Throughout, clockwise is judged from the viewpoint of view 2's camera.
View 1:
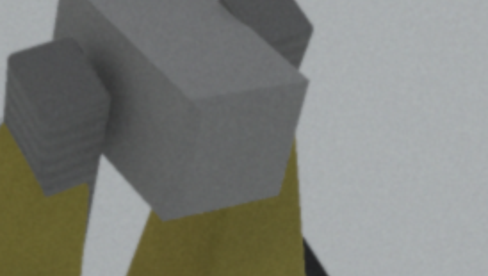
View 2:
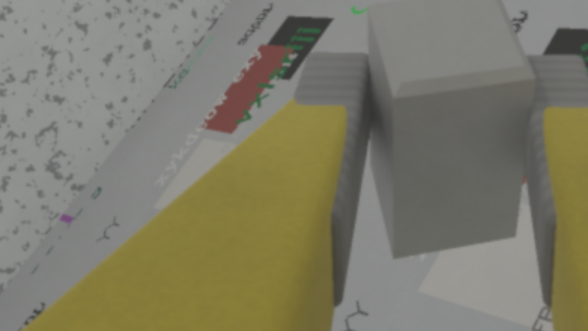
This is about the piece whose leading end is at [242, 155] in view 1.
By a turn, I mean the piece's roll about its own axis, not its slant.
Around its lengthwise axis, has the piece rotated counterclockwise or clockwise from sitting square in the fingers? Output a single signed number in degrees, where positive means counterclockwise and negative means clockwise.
+14
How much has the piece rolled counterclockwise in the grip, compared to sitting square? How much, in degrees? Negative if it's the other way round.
+14
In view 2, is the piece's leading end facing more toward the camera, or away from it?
away
